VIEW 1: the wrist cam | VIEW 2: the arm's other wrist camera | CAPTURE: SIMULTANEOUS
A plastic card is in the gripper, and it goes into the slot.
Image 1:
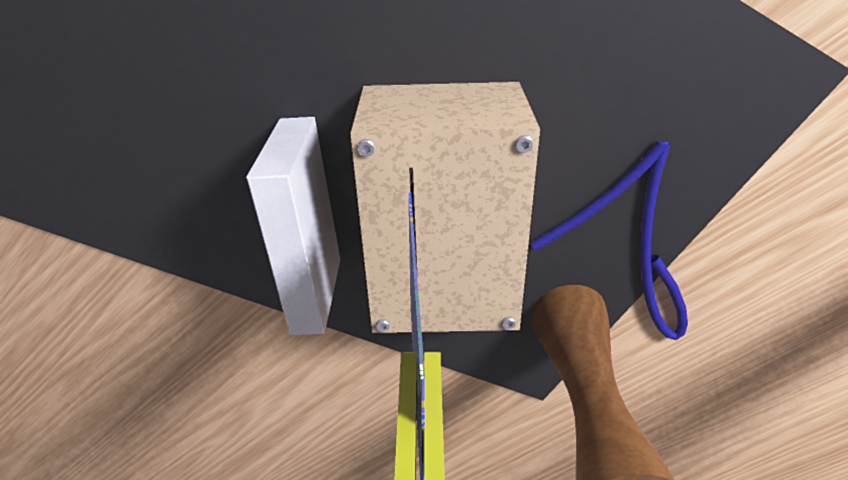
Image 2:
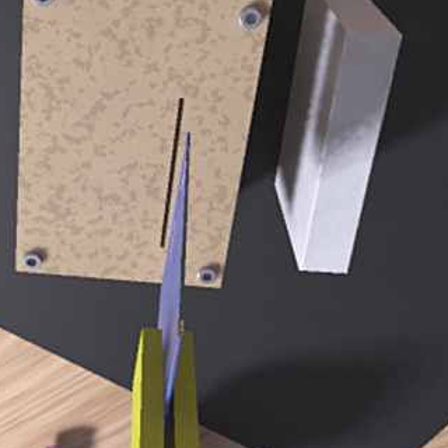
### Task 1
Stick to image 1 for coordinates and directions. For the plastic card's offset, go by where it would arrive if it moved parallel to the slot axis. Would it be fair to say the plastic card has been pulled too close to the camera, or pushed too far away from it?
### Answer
pulled
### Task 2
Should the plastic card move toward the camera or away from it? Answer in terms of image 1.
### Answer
away
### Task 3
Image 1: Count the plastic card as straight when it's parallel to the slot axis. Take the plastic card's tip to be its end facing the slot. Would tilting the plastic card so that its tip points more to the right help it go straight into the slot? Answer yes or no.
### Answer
yes
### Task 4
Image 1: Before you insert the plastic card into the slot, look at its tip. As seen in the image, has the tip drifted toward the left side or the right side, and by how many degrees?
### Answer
The left side, 3 degrees
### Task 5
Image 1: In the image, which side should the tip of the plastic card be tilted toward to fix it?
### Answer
Right
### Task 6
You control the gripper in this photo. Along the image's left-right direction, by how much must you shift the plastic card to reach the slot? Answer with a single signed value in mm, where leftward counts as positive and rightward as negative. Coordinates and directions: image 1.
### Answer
-1 mm
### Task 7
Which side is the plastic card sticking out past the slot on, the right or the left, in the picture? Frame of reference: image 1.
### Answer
left
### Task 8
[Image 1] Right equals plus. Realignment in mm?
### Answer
1 mm
